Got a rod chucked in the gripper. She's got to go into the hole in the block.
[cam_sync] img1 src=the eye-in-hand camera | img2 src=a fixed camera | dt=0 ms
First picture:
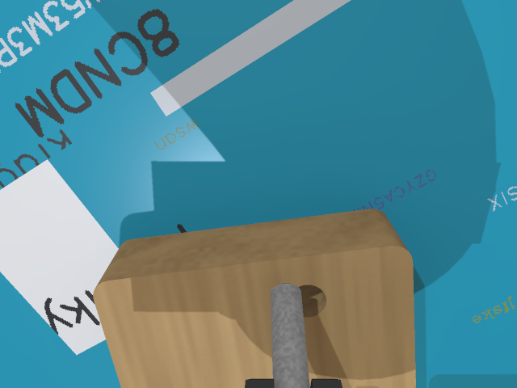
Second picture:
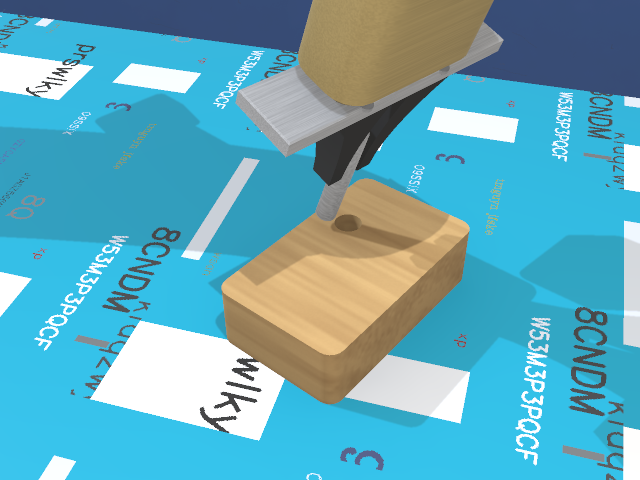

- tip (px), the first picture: (285, 290)
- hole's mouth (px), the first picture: (307, 301)
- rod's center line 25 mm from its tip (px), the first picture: (291, 381)
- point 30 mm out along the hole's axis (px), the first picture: (320, 380)
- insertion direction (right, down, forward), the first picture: [0.01, -0.36, 0.93]
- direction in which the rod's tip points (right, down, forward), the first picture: [0.00, -0.65, 0.76]
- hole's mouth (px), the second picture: (348, 222)
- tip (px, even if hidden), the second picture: (325, 214)
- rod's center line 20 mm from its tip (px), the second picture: (338, 181)
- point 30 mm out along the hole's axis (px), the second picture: (349, 158)
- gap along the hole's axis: 4.2 mm
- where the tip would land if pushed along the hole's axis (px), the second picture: (325, 222)
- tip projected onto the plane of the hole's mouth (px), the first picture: (284, 281)

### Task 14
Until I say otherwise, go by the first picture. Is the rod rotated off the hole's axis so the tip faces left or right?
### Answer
right

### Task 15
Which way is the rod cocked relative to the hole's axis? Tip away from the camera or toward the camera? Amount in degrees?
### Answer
toward, 19.4°

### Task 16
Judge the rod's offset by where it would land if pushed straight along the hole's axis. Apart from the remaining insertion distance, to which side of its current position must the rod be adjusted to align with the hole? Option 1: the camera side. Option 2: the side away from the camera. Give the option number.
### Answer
2

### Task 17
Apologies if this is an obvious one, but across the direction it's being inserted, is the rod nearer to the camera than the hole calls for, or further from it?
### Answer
nearer
